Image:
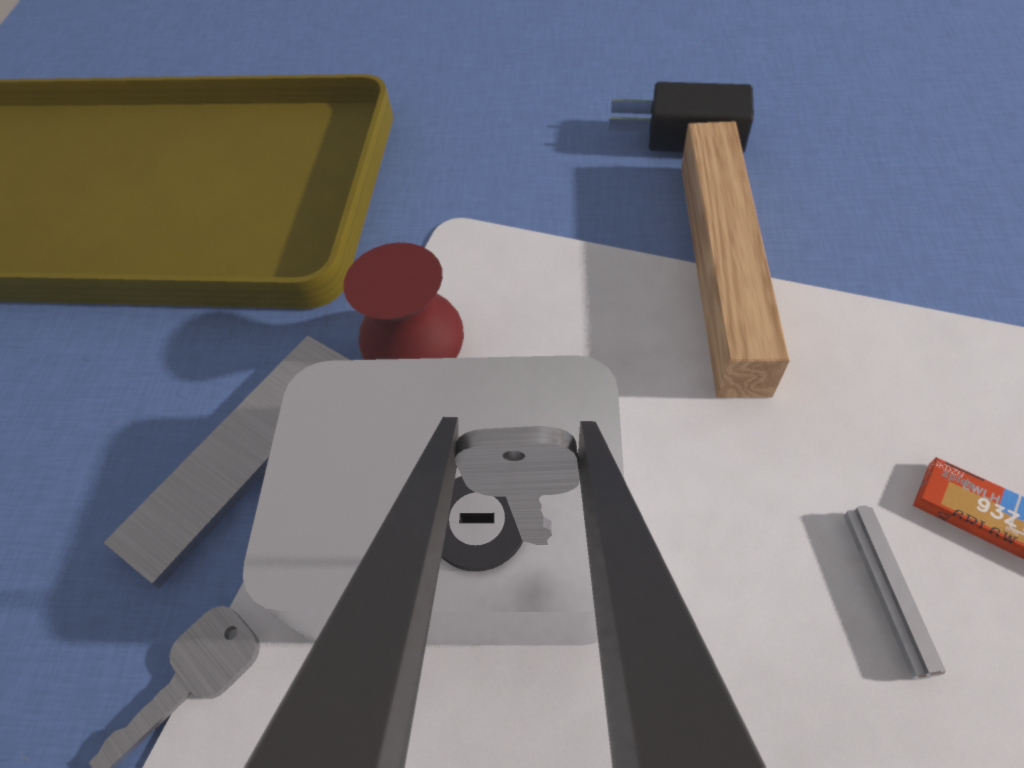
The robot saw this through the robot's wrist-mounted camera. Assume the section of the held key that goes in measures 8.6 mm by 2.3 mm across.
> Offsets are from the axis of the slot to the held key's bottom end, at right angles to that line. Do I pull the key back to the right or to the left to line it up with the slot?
left
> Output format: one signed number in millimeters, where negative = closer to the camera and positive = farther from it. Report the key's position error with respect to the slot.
-14.7
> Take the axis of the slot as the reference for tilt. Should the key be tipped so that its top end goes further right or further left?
right
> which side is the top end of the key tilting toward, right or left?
left
